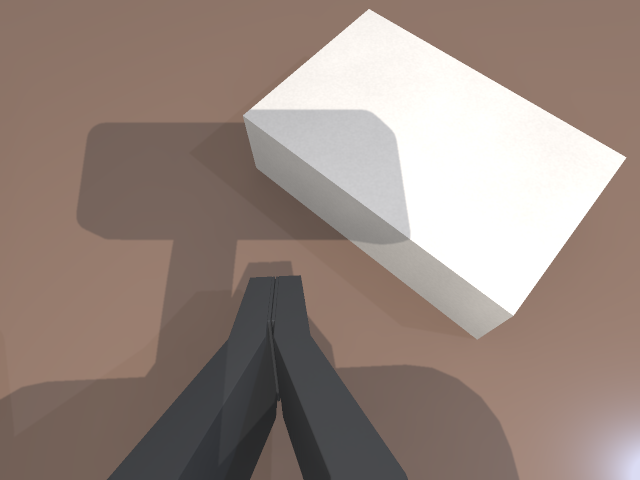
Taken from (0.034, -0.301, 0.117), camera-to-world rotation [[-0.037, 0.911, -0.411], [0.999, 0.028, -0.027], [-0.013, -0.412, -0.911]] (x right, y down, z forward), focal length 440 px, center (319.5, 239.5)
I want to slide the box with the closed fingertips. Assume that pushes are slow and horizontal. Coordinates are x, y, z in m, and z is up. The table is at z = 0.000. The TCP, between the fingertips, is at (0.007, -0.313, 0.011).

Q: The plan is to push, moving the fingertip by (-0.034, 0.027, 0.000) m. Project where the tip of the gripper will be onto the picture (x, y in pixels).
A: (387, 198)

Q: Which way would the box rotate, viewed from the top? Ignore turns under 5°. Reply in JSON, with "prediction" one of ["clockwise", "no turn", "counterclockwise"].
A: {"prediction": "no turn"}

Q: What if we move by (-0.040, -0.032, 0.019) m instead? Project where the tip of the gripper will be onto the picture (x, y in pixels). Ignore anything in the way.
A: (153, 131)

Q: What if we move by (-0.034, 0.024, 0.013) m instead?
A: (380, 171)

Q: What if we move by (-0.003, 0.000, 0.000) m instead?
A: (281, 303)

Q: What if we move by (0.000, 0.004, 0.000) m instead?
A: (294, 317)
